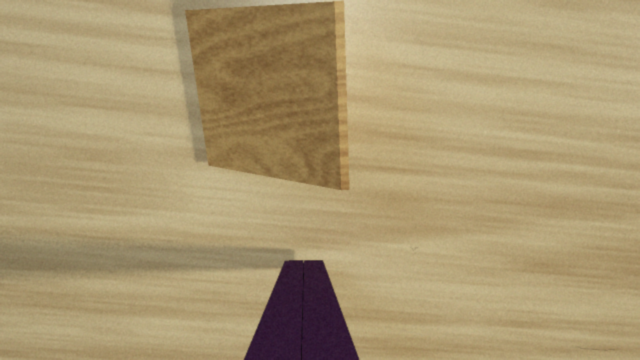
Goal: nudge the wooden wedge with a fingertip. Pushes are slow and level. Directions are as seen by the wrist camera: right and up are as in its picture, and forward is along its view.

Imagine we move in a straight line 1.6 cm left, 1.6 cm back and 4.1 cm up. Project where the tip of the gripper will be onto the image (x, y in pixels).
(243, 133)

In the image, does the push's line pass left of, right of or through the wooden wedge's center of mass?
Left of it

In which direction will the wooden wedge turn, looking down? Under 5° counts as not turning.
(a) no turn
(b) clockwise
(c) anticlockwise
b

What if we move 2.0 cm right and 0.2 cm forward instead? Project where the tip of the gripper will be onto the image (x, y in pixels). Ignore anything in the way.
(367, 266)

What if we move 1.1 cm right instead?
(339, 267)
